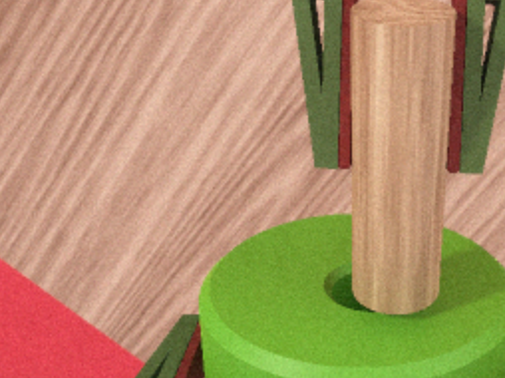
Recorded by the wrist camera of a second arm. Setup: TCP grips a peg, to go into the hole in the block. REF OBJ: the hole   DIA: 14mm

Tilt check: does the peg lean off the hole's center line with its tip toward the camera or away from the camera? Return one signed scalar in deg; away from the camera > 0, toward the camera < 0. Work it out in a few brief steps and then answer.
If it were straight, the peg would be seen about 59° from end-on
It's seen about 54° from end-on
Its rear end leans 59 - 54 = 5° toward the camera, so its tip points away from the camera
Answer: 5
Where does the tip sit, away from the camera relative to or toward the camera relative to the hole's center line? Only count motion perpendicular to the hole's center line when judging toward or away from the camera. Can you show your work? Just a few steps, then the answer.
Tip at (395, 287), hole at (374, 284)
Gap along the axis ≈ 2.6 mm
Pushed straight in, it lands at (395, 301)
Its miss has a component of 16.8 px toward the camera
Scale that way ≈ 3.26 px/mm
Offset = 16.8 / 3.26 = 5.2 mm
Answer: toward
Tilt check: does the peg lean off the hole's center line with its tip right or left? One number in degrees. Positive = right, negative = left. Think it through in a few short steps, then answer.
Tip at (395, 287)
30 mm back along its center line: (400, 111)
If it were straight, that would be at (401, 104)
The difference has a component of 1.0 px left
At about 7.13 px/mm, that's 1.0 / 7.13 = 0.1 mm
Its rear end leans asin(0.1 / 30) = 0° that way
Answer: 0
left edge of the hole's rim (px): (331, 283)
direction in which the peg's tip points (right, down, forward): [-0.03, 0.87, 0.49]
